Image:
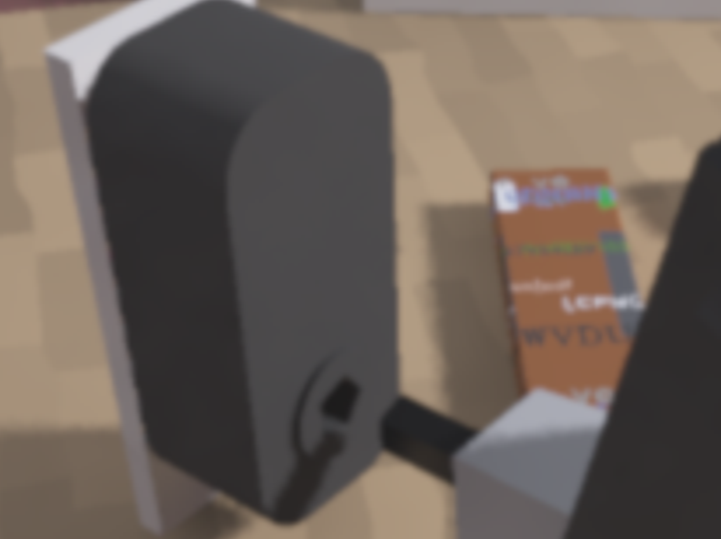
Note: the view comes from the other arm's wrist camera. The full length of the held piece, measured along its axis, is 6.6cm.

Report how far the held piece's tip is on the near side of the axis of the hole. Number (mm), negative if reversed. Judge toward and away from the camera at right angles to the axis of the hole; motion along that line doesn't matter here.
-3.2
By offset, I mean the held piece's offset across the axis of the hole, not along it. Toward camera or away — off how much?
3.2 mm away from the camera.
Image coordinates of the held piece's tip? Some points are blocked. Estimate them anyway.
(396, 422)
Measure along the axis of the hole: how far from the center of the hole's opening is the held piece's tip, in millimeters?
7.8 mm
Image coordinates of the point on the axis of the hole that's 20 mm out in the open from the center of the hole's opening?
(447, 461)
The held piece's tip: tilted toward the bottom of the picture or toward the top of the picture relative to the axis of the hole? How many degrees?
0.5 deg down
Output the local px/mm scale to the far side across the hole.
3.7
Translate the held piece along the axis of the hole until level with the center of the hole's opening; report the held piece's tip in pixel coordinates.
(355, 401)
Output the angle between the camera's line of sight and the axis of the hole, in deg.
57.4
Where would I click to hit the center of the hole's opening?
(340, 406)
